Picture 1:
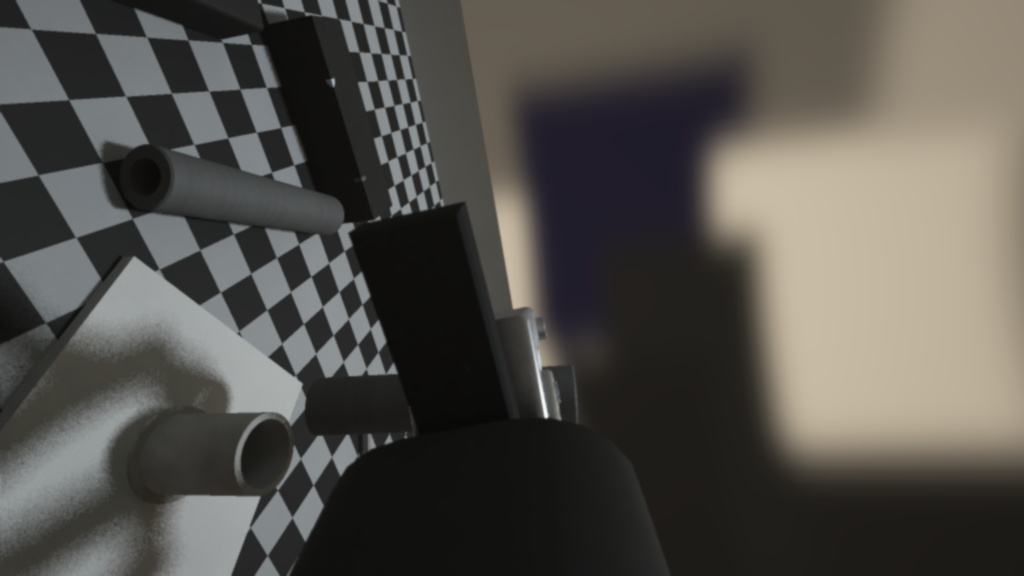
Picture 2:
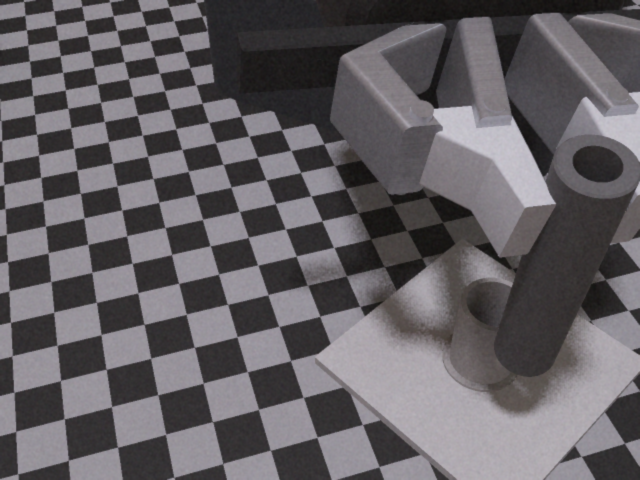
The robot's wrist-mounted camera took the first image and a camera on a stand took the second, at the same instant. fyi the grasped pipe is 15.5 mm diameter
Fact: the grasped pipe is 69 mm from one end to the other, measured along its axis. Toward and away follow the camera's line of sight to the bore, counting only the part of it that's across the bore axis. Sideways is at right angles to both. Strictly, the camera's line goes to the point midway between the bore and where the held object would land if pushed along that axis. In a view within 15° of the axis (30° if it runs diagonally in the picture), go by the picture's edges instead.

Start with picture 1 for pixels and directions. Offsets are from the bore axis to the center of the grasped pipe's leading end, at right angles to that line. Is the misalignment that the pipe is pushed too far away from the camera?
Yes
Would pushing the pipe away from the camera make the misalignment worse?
Yes
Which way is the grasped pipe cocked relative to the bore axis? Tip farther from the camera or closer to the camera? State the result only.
Closer
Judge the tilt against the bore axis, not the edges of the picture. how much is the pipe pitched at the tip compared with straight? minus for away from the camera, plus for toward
+7°
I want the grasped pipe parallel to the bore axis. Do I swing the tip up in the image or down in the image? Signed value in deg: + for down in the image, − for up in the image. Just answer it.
-2
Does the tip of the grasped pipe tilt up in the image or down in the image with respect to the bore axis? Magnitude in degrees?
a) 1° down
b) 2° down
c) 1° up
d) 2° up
b
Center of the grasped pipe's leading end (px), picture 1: (320, 406)
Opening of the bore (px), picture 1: (266, 452)
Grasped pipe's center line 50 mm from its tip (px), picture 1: (501, 398)
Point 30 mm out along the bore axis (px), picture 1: (383, 452)
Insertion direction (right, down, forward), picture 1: [-0.98, 0.07, 0.19]
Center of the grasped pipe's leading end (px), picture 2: (524, 349)
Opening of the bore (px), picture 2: (495, 303)
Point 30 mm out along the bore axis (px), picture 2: (516, 226)
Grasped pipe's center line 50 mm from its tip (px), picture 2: (571, 229)
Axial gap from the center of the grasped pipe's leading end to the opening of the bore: 3.2 mm
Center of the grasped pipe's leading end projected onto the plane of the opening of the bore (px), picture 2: (522, 356)
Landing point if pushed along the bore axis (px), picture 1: (309, 406)
